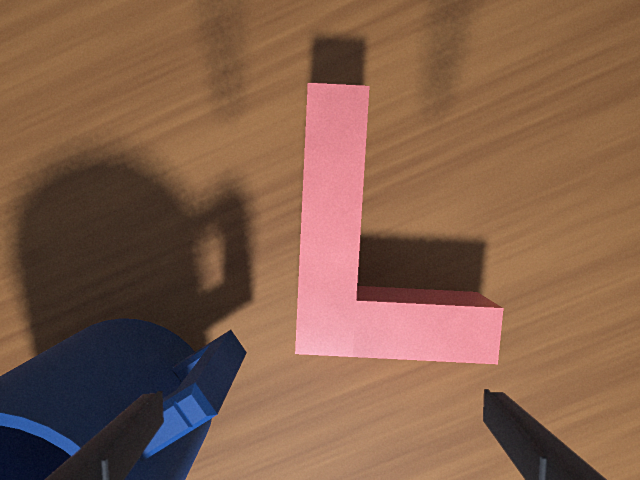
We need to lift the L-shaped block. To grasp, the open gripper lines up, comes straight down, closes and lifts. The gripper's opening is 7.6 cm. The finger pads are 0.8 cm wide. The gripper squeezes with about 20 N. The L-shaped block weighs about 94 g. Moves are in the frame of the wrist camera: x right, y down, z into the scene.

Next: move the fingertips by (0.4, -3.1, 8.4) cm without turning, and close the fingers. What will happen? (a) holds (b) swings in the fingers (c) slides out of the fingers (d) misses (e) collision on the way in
a

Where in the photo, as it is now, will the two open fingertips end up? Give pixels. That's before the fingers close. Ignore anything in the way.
(244, 258) and (417, 257)

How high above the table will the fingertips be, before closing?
0.8 cm
